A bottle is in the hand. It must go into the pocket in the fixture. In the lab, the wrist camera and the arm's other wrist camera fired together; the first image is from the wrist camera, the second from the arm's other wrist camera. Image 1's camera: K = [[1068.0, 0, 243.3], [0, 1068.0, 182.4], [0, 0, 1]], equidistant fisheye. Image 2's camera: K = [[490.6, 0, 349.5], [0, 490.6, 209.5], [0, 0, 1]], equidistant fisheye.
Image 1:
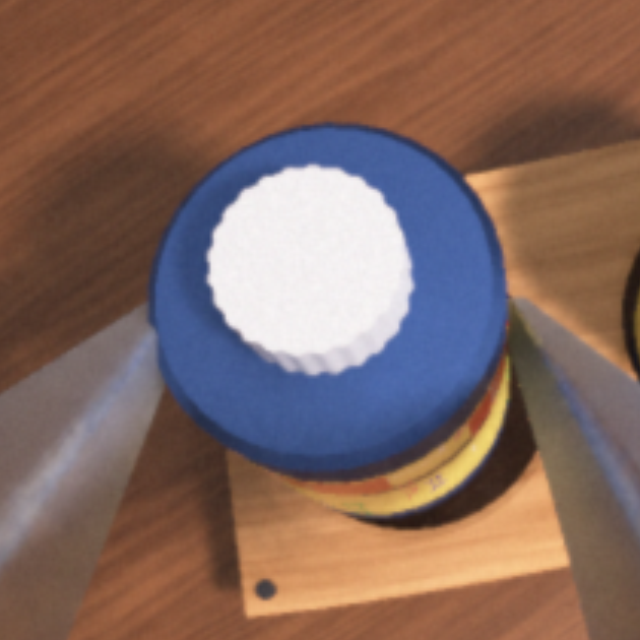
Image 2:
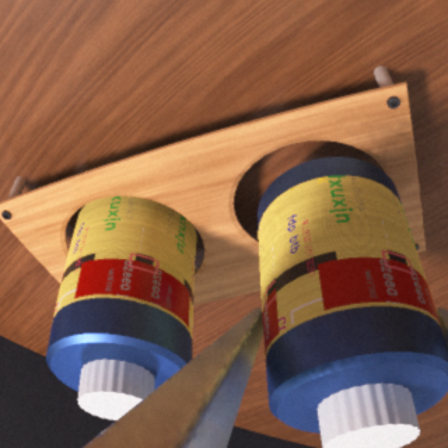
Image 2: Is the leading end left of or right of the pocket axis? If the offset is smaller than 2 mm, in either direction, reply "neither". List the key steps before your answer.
Leading end at [328, 209], pocket at [312, 204]
Gap along the axis ≈ 5.4 mm
Pushed straight in, it lands at [326, 199]
Its miss has a component of 14.8 px right
Scale that way ≈ 2.54 px/mm
Offset = 14.8 / 2.54 = 5.8 mm
Answer: Right
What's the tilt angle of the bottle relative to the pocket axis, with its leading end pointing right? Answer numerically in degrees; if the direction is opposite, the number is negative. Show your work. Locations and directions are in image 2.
Leading end at [328, 209]
50 mm back along its center line: [348, 319]
If it were straight, that would be at [349, 320]
The difference has a component of 1.0 px left
At about 3.13 px/mm, that's 1.0 / 3.13 = 0.3 mm
Its rear end leans asin(0.3 / 50) = 0° that way
Answer: 0
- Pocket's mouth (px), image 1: [410, 389]
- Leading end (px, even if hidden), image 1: [381, 394]
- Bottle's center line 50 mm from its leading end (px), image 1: [348, 335]
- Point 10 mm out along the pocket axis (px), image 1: [406, 379]
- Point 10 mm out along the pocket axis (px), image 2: [315, 223]
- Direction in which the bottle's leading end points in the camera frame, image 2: [-0.16, -0.70, 0.70]
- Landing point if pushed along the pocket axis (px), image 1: [384, 399]
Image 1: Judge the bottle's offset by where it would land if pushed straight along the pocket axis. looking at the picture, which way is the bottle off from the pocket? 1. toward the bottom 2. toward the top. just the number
1
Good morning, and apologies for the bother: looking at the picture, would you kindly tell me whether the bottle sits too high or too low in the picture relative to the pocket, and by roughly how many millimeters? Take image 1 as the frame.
Too low, by 1.8 mm
